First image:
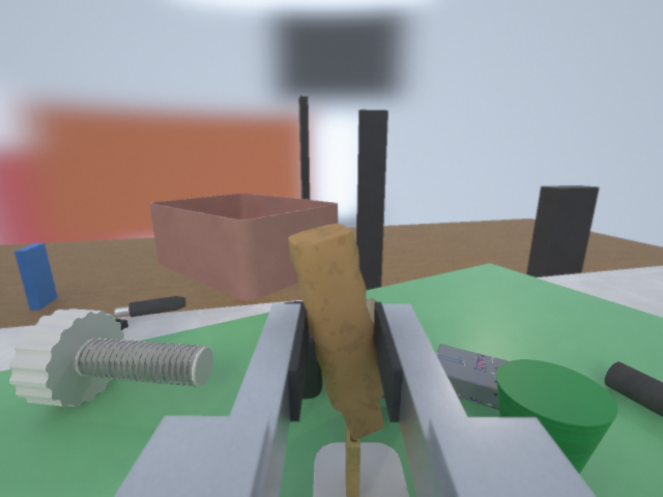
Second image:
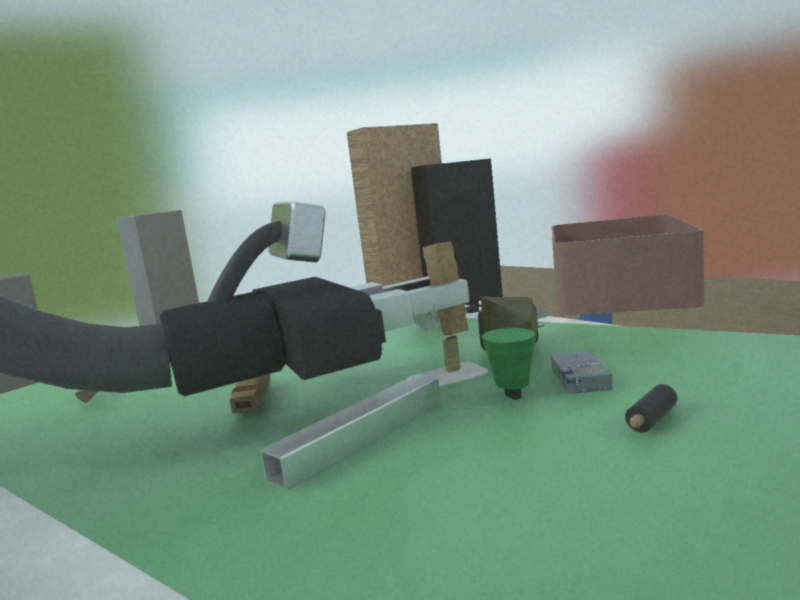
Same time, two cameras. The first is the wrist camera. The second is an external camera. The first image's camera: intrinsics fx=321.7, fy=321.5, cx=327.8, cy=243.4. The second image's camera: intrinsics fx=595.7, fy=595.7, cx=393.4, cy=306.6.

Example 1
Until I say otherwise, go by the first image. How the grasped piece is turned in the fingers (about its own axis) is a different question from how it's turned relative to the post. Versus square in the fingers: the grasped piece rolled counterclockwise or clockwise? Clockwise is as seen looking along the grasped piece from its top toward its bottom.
counterclockwise
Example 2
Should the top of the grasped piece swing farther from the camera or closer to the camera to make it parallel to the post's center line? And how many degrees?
2° farther
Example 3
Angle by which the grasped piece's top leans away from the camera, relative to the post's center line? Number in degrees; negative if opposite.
-2
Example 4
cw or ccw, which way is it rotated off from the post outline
ccw
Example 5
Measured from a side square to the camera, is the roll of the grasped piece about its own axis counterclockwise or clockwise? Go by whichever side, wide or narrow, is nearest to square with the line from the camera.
counterclockwise
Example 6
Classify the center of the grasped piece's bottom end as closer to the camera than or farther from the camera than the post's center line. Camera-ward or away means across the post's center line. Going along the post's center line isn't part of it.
farther
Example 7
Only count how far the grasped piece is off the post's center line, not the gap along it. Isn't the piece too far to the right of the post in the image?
Yes
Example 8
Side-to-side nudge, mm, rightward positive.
-2 mm
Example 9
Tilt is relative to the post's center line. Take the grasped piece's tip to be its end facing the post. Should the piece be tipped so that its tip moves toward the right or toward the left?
Its tip should move toward the left.
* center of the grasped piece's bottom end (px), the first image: (360, 415)
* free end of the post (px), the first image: (352, 431)
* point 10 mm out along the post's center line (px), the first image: (353, 408)
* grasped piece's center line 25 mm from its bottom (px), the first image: (347, 358)
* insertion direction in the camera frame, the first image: [0.01, 0.97, 0.26]
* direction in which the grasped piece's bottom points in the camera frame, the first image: [0.21, 0.94, 0.26]
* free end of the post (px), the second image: (449, 336)
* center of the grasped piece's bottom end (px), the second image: (456, 332)
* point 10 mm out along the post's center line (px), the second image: (448, 324)
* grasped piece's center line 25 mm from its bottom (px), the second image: (449, 301)
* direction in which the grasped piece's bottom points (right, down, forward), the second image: [0.21, 0.98, 0.02]
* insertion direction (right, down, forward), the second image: [0.12, 0.97, 0.20]
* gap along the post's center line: 3 mm
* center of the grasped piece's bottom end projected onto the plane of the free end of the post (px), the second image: (456, 336)
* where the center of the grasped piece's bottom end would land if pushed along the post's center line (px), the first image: (360, 421)
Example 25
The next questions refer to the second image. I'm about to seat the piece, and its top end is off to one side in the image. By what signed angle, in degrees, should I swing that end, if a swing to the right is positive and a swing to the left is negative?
6°
